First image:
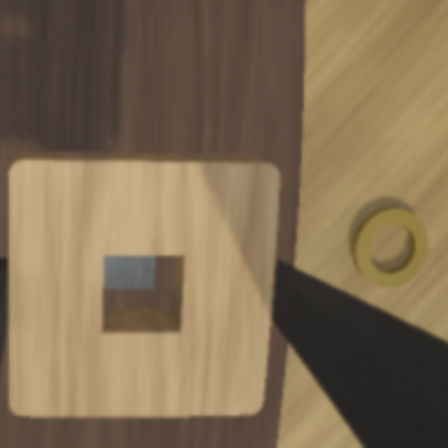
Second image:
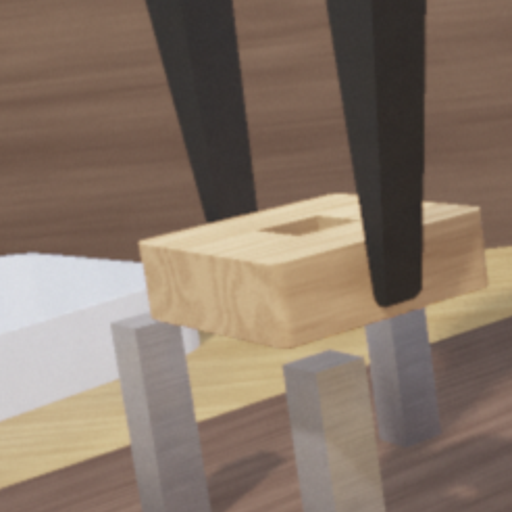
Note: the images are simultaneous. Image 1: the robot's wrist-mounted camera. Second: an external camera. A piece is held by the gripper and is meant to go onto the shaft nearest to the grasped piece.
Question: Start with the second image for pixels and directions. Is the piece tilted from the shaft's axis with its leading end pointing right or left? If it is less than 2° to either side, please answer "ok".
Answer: ok
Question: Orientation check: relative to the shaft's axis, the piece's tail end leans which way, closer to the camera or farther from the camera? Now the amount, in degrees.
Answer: 0°
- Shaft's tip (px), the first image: (128, 262)
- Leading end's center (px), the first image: (135, 273)
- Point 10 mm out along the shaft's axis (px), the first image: (132, 275)
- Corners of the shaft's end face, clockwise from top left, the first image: (101, 235), (156, 236), (154, 288), (100, 288)
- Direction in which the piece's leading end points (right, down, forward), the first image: [0.02, -0.15, 0.99]
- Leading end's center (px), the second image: (318, 302)
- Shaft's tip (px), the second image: (323, 360)
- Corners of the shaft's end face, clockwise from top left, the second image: (281, 364), (329, 349), (364, 356), (315, 373)
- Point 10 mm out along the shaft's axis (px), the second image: (315, 309)
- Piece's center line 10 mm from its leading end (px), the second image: (311, 250)
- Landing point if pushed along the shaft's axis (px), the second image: (326, 360)
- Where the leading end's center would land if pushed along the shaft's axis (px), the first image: (130, 259)
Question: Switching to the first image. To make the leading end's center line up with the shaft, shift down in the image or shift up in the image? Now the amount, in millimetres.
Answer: 1 mm down
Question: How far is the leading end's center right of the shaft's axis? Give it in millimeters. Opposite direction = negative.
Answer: 0
